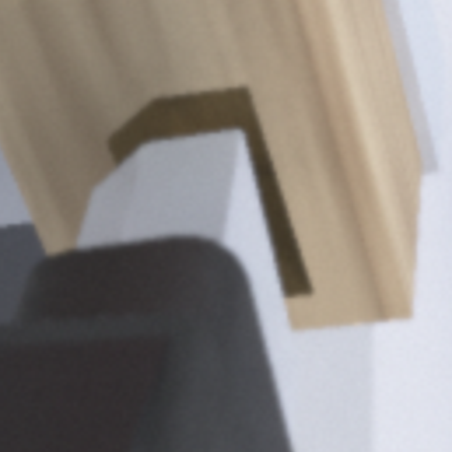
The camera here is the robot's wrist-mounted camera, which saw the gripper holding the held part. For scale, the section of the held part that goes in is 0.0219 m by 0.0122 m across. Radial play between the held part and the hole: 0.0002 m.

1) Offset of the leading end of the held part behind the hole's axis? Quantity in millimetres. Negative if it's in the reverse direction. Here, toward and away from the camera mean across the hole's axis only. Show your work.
Tip at [194, 260], hole at [208, 204]
Gap along the axis ≈ 6.6 mm
Pushed straight in, it lands at [206, 204]
Its miss has a component of 0.5 px away from the viewer
Scale that way ≈ 9.2 px/mm
Offset = 0.5 / 9.2 = 0.1 mm
Answer: 0.1
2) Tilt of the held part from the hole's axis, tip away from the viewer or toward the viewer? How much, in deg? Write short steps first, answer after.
Tip at [194, 260]
10 mm back along its center line: [180, 337]
If it were straight, that would be at [174, 353]
The difference has a component of 15.8 px toward the viewer
At about 9.5 px/mm, that's 15.8 / 9.5 = 1.7 mm
Its rear end leans asin(1.7 / 10) = 10° that way, so its tip points away from the viewer
Answer: away, 10°
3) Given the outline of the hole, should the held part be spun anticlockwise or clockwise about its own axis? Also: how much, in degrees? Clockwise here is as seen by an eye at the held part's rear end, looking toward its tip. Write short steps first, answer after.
Across its tip, its midline runs from [118, 270] to [271, 249]
Matched to the hole, that would run from [119, 272] to [271, 247]
So it's rolled about 2° clockwise
Answer: anticlockwise, 2°
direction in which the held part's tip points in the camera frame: [0.03, -0.48, 0.88]
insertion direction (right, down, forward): [0.08, -0.61, 0.79]
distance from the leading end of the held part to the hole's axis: 0.1 mm
